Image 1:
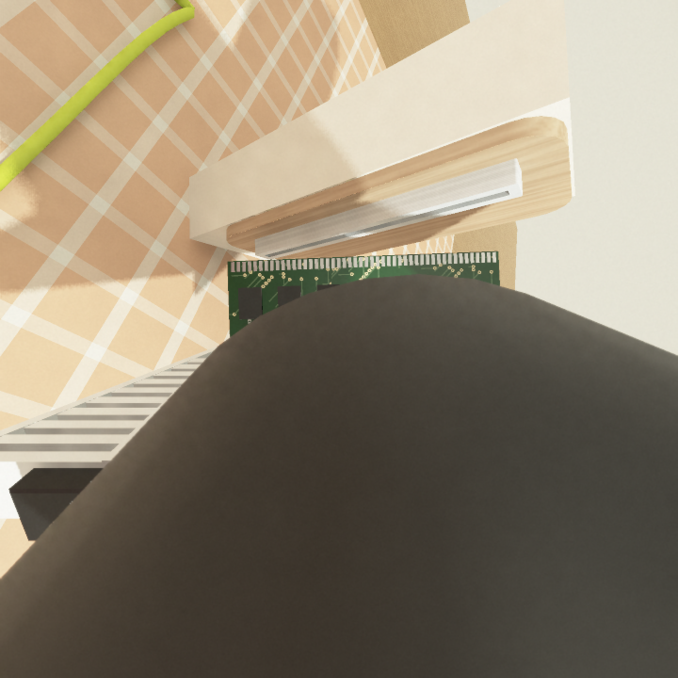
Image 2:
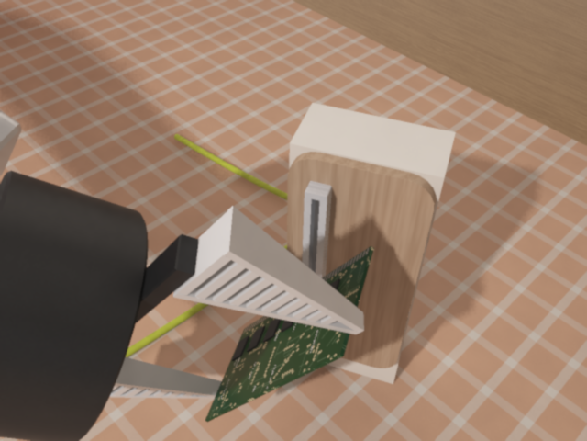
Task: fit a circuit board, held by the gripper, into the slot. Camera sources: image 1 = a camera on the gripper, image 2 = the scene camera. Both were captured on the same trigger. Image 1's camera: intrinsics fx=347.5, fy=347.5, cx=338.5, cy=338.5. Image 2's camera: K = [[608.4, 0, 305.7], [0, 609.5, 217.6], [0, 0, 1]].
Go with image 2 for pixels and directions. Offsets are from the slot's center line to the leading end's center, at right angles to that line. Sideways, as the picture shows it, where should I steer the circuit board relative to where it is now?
Further right

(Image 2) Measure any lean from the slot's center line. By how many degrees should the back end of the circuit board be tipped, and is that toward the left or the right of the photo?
2°, toward the left.

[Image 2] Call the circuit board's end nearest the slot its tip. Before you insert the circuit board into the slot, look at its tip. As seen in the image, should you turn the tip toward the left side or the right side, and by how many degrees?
The right side, 2 degrees

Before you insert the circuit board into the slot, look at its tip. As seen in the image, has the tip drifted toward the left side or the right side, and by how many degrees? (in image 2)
The left side, 2 degrees

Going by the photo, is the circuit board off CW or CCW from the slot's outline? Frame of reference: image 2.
It's off 35° CW.

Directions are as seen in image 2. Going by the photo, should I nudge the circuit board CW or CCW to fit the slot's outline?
Nudge it 35° CCW.

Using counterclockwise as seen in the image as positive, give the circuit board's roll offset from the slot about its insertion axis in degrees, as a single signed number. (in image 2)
-35

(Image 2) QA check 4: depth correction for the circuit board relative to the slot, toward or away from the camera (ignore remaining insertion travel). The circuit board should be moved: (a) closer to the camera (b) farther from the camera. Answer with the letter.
b

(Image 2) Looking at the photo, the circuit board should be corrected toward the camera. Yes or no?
No
